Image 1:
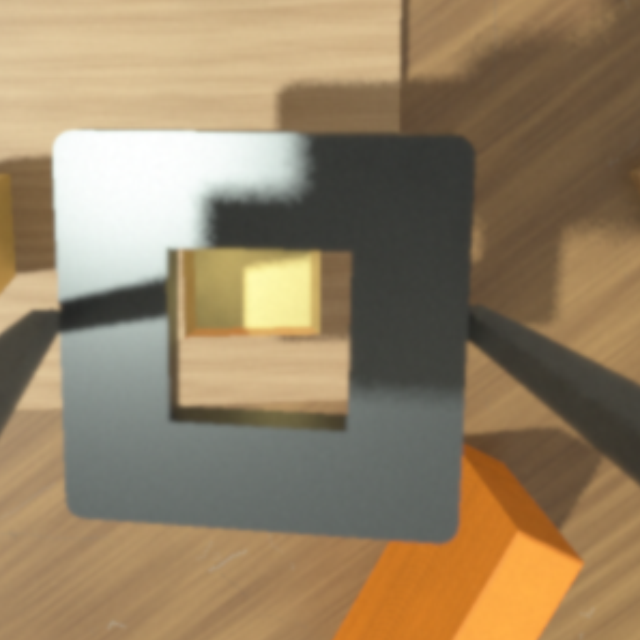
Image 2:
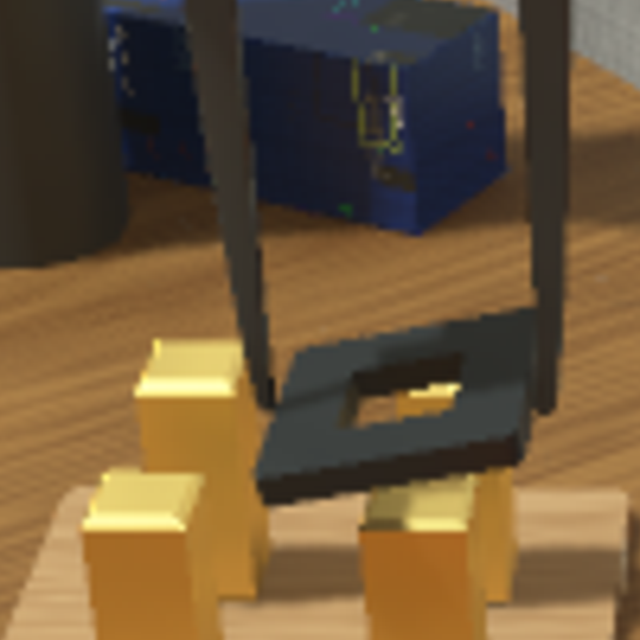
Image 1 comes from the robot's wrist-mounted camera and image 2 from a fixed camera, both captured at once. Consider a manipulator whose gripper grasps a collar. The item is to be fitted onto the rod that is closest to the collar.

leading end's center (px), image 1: (263, 326)
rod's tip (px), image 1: (252, 271)
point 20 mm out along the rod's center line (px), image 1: (261, 298)
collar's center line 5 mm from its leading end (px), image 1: (259, 335)
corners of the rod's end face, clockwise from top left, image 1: (193, 215), (310, 213), (310, 326), (196, 329)
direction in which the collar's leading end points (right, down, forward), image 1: [0.15, -0.19, 0.97]
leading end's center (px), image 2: (410, 419)
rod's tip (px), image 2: (418, 495)
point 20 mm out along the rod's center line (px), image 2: (411, 414)
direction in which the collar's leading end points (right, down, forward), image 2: [0.26, 0.82, 0.50]
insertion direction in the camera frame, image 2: [0.06, 0.84, 0.54]
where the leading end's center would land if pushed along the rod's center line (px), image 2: (416, 504)
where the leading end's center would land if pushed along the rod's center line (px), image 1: (254, 295)
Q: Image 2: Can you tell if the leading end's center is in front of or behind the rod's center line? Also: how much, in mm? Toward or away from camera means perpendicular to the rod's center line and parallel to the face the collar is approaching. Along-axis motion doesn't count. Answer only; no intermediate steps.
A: in front, 4.0 mm
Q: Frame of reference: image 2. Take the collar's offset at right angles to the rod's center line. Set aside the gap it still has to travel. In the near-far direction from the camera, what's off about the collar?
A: It's too near the camera.
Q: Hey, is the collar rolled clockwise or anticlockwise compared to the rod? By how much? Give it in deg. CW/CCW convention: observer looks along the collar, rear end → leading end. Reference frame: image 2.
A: clockwise, 1°
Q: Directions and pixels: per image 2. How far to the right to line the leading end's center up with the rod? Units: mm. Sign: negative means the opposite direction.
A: +0.4
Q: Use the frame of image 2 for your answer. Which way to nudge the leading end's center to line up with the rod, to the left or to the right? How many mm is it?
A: right, 0.4 mm
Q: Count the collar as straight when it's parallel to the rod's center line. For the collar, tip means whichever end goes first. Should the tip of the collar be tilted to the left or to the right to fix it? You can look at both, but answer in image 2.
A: The tip should be tilted to the left.
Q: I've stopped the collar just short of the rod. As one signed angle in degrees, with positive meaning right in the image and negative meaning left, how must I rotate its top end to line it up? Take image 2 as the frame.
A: 11°
